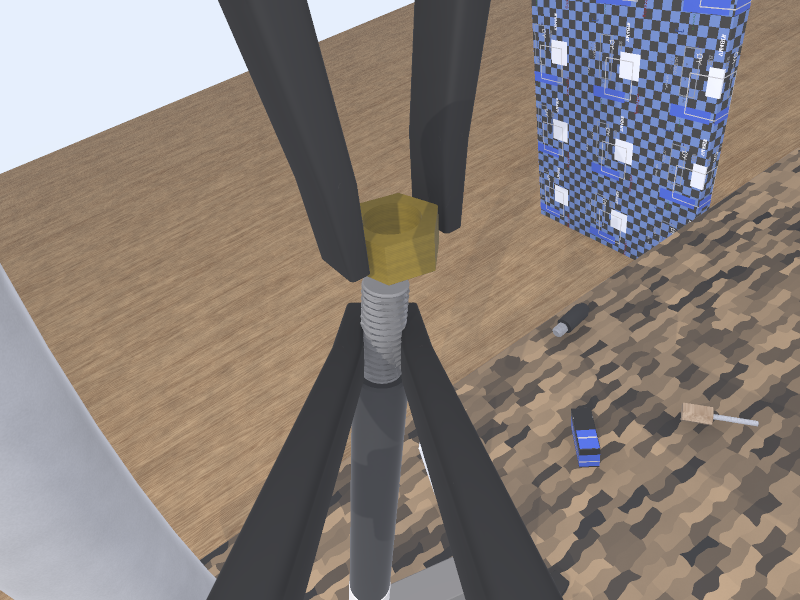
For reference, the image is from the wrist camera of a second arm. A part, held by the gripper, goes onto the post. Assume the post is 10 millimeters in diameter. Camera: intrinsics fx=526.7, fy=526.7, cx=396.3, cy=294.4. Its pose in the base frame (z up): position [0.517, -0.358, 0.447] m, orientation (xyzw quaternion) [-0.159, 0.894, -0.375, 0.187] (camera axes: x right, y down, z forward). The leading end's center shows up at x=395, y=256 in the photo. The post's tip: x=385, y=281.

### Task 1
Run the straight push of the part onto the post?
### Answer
No. Tilt the part's back end 7.3 degrees right and 5.5 degrees farther from the camera, pivoting on its leading end. Move the part 1.6 mm left and 2.1 mm farther from the camera. Then guide it straight on.
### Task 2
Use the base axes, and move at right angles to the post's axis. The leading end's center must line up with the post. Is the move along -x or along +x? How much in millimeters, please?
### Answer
2.3 mm +x
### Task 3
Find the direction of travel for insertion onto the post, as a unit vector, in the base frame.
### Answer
[0.19, 0.23, -0.96]
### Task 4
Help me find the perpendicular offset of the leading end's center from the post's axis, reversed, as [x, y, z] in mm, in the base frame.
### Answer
[2.3, -1.2, 0.2]
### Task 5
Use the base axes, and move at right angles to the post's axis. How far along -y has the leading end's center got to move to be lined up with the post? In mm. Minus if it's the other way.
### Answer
1.2
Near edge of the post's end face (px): x=384, y=295
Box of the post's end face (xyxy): [362, 269, 409, 295]
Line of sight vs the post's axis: 56.9 degrees
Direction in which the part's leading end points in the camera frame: [0.07, 0.77, 0.64]
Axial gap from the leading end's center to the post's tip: 7.3 mm
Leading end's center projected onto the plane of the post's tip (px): x=393, y=288
